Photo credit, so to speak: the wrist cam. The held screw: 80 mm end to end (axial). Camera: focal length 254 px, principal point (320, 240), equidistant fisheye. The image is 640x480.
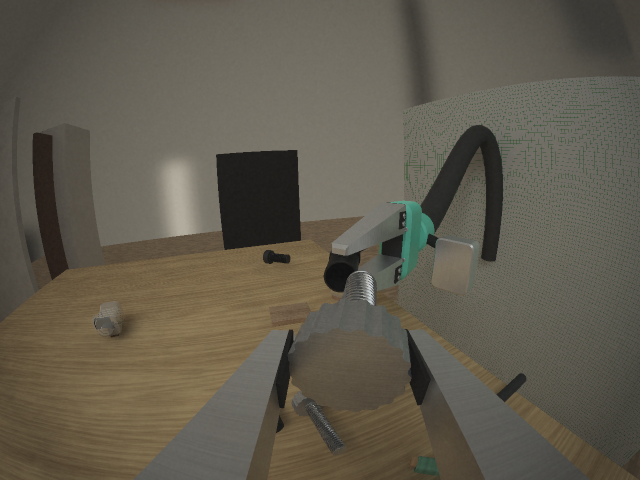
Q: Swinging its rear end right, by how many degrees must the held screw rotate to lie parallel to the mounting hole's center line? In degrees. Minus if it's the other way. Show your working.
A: Tip at (361, 283)
50 mm back along its center line: (354, 331)
If it were straight, that would be at (360, 325)
The difference has a component of 4.7 px left
At about 2.15 px/mm, that's 4.7 / 2.15 = 2.2 mm
Its rear end leans asin(2.2 / 50) = 3° that way, so its tip points right
Answer: 3
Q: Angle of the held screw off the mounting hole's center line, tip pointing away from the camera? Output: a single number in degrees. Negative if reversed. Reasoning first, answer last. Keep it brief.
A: If it were straight, the held screw would be seen about 23° from end-on
It's seen about 27° from end-on
Its rear end leans 27 - 23 = 4° away from the camera, so its tip points towards the camera
Answer: -4
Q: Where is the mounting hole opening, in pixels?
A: (340, 277)
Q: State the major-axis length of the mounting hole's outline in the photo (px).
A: 31 px
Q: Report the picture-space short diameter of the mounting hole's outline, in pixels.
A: 28 px
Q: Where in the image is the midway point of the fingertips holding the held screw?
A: (348, 343)
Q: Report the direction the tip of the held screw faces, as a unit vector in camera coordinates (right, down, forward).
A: [0.21, -0.29, 0.93]
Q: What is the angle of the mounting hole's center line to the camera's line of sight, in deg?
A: 22°
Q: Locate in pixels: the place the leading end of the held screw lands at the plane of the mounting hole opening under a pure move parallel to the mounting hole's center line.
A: (361, 276)
